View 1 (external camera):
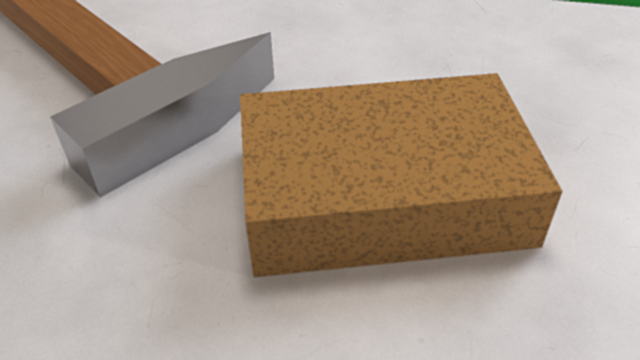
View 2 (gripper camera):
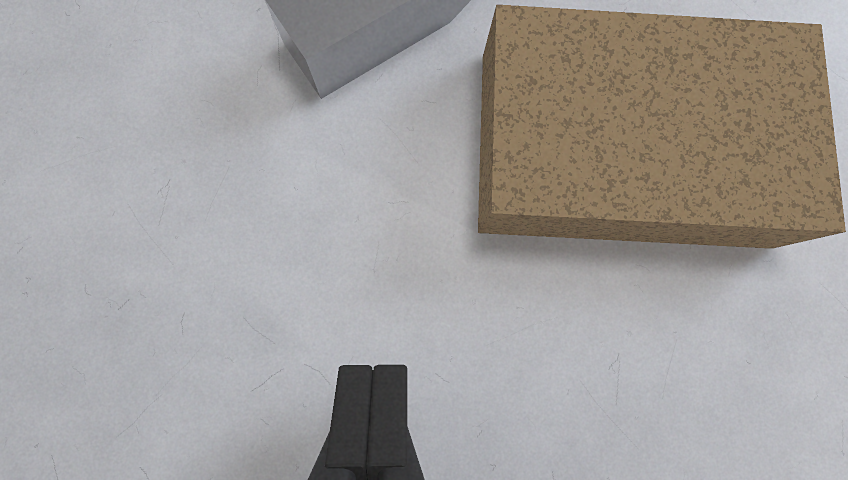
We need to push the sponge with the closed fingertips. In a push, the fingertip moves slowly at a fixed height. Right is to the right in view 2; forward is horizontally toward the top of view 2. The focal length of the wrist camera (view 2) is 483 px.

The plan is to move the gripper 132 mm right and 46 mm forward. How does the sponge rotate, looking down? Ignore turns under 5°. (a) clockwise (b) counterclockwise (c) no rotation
b

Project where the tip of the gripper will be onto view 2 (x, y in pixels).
(819, 217)

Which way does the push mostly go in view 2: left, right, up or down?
right
